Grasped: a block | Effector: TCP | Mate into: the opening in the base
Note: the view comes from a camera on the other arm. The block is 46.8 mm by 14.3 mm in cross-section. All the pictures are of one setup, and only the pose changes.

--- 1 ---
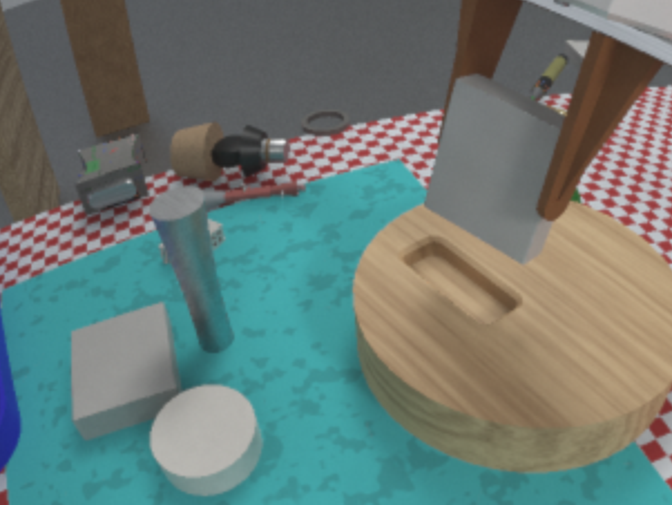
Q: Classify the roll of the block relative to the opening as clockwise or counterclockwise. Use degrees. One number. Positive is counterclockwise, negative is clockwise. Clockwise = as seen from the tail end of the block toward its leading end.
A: 11.8

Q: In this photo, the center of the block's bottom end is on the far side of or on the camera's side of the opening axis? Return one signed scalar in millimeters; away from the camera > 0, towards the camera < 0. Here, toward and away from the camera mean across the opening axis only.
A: -5.5

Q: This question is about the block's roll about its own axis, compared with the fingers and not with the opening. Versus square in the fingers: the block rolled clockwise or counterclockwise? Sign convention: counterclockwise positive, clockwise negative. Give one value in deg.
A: 14.2

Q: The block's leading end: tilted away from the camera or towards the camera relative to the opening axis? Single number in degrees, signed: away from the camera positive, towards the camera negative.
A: -5.6

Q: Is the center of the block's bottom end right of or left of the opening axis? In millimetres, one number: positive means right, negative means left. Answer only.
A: 7.2

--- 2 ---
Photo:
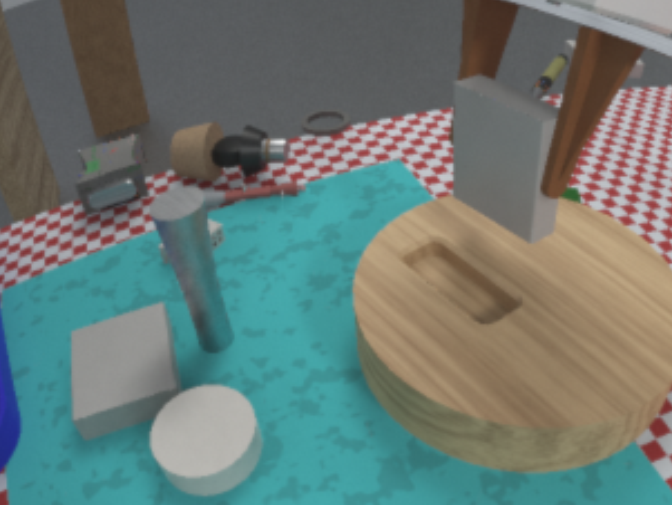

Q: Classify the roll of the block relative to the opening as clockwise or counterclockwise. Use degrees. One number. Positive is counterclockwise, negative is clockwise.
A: 0.0

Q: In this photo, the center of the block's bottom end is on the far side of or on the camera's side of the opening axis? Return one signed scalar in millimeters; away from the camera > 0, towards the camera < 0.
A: 19.0

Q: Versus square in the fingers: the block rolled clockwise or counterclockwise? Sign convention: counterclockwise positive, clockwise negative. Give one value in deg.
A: 0.0

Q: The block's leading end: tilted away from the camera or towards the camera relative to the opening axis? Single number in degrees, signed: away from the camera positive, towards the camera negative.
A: -2.4

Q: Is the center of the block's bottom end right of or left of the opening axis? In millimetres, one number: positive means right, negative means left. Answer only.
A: 14.9

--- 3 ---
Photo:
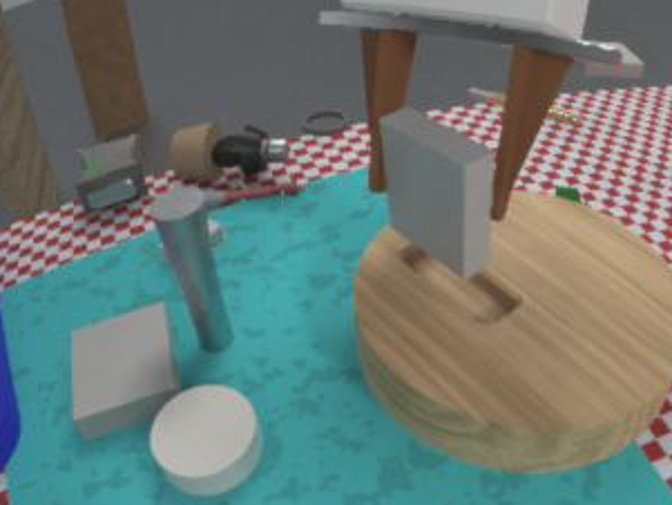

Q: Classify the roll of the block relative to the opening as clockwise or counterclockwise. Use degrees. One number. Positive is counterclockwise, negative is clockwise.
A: 1.3

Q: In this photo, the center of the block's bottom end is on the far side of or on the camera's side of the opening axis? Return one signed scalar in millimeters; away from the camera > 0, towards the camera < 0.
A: 6.9

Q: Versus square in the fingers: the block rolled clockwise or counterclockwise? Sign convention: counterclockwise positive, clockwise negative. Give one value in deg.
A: -23.7

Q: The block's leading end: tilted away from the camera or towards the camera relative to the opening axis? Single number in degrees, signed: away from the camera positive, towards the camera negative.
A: 2.2

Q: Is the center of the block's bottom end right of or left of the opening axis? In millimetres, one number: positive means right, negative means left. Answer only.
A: -9.4

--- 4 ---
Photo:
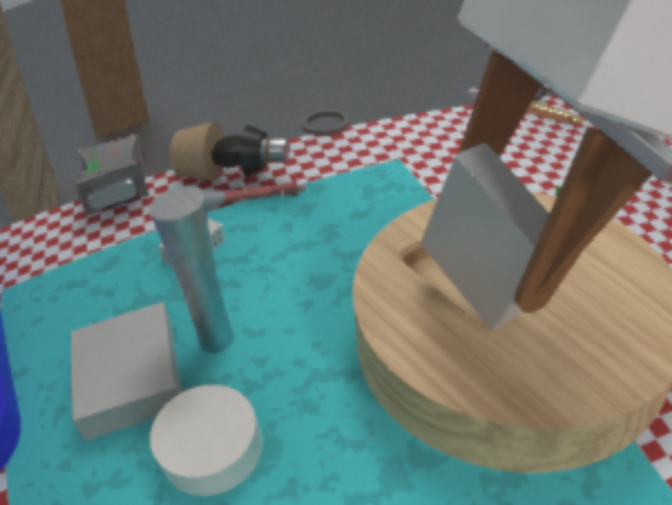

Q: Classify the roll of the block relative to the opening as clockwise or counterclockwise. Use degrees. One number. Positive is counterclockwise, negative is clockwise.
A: -0.1

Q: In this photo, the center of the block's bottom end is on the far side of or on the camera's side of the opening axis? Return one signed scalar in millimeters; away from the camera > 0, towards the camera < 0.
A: -11.0

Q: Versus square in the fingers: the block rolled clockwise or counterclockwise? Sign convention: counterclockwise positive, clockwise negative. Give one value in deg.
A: 19.2

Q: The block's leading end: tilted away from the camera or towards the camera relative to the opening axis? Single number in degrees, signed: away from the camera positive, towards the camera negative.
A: 15.4

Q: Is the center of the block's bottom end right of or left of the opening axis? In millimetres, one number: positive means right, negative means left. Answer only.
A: 4.0

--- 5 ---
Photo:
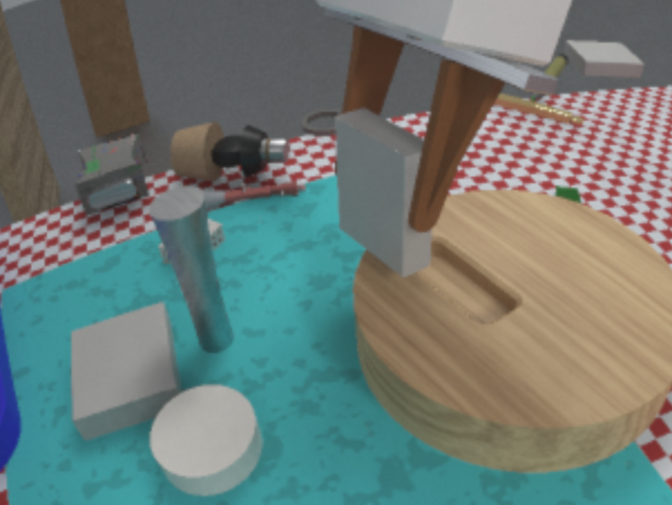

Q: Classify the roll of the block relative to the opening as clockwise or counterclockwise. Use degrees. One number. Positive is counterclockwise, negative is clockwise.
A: -1.0

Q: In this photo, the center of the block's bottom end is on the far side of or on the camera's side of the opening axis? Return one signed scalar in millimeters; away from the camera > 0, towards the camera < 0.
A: 11.5

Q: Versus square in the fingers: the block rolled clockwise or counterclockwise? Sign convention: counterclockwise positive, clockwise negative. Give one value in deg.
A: 0.0

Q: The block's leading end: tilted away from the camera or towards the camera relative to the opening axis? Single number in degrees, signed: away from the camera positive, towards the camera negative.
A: -4.9

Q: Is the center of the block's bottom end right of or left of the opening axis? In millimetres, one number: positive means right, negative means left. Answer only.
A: -32.0

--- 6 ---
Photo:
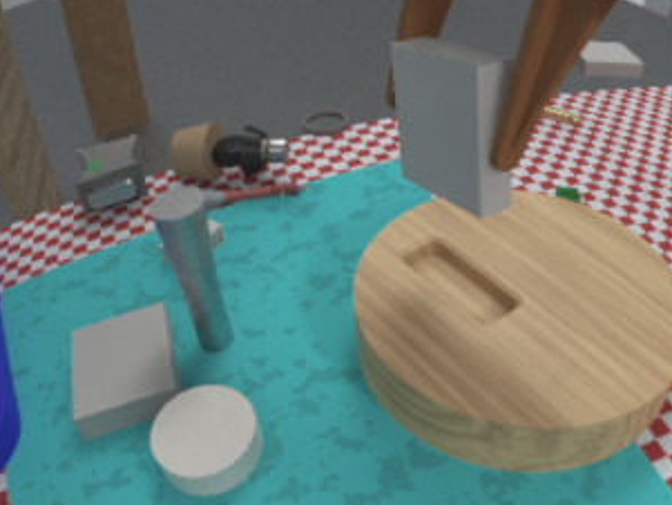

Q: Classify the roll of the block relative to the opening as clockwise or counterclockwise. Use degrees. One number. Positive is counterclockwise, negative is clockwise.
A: -2.8

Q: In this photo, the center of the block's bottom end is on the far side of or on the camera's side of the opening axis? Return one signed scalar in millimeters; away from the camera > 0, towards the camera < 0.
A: -4.5

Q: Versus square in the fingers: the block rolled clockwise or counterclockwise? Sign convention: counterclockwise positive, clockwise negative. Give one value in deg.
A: -2.9

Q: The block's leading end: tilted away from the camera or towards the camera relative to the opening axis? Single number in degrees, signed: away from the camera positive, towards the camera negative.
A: -7.0

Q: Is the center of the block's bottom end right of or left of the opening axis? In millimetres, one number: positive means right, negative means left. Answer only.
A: -4.4

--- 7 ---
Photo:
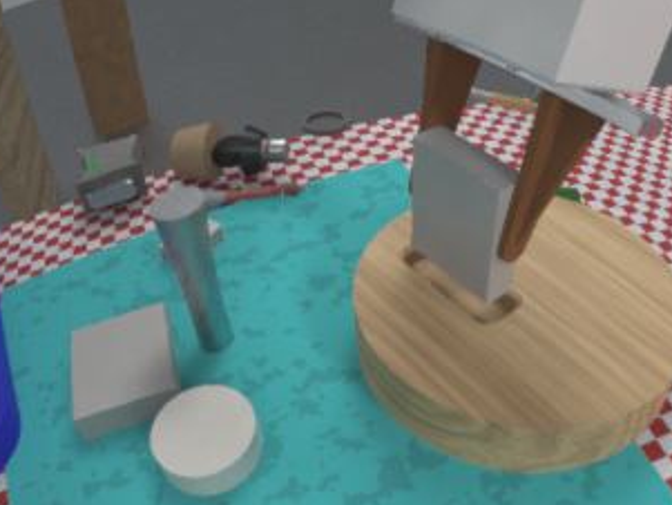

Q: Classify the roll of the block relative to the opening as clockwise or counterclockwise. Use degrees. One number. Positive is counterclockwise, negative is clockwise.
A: 0.0

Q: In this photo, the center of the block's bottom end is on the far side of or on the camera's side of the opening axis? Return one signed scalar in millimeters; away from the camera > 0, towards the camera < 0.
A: 0.0

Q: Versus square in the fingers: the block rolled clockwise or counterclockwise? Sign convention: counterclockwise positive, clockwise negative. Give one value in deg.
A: 0.0

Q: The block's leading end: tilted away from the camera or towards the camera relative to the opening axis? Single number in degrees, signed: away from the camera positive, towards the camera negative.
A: 0.0

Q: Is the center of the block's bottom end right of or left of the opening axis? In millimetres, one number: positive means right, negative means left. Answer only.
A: 0.0

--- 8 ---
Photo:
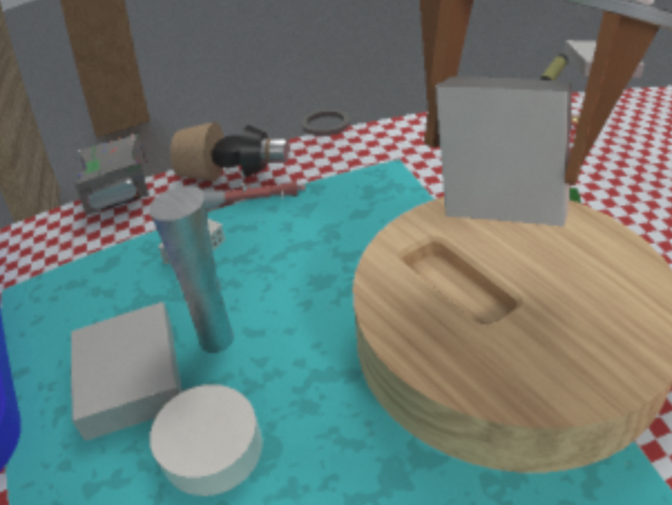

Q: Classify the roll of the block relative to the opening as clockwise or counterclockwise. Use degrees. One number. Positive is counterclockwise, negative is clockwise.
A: 32.6

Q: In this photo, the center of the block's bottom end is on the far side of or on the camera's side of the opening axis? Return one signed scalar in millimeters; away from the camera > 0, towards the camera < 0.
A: 7.4

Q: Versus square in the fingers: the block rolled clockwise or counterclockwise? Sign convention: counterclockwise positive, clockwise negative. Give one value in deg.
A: 5.7

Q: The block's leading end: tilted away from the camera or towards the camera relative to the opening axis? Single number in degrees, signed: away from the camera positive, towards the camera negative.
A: -8.6

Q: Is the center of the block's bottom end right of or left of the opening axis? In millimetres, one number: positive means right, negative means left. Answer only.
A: 16.5
